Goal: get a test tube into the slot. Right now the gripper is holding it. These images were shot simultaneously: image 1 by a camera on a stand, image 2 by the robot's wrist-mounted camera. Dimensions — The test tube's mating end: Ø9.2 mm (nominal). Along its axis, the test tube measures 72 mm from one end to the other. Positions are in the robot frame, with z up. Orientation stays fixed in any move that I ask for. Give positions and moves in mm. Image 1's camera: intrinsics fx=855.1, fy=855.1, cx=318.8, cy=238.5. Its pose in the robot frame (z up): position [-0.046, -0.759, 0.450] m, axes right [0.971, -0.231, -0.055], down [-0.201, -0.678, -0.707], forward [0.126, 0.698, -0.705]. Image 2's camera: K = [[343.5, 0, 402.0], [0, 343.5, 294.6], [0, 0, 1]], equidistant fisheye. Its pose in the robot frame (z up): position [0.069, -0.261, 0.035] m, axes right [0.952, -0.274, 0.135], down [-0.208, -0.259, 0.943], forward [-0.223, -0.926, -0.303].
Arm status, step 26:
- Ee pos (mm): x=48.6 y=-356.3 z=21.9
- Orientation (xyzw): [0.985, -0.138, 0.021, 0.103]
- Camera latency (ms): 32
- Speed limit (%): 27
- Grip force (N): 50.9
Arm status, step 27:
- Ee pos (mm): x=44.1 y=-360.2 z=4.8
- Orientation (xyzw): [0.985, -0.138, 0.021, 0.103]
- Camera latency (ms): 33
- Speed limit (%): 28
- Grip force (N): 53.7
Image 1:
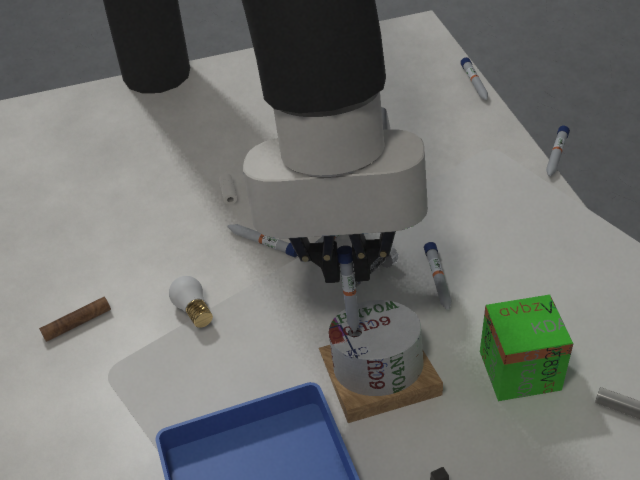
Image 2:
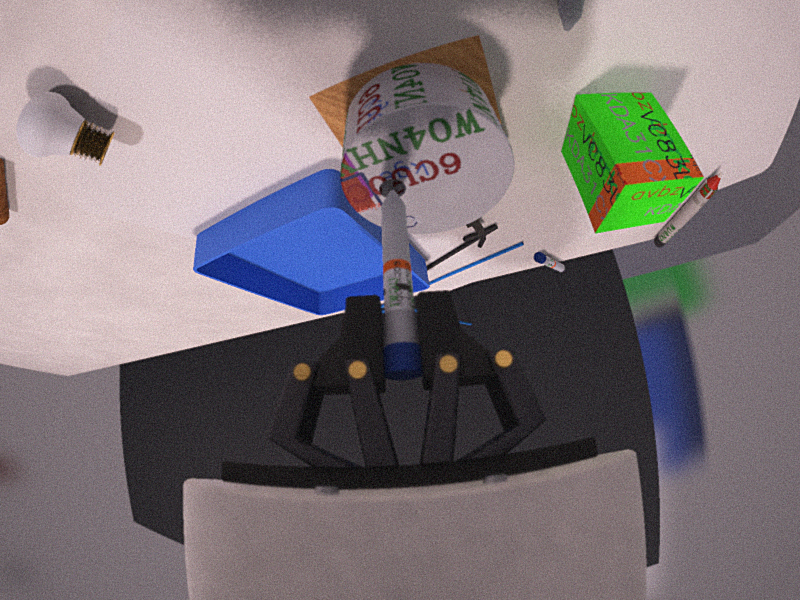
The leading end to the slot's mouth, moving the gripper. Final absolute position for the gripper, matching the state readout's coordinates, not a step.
x=44.2 y=-360.6 z=3.1
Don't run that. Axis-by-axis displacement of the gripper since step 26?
x=-4.5 y=-3.9 z=-17.1
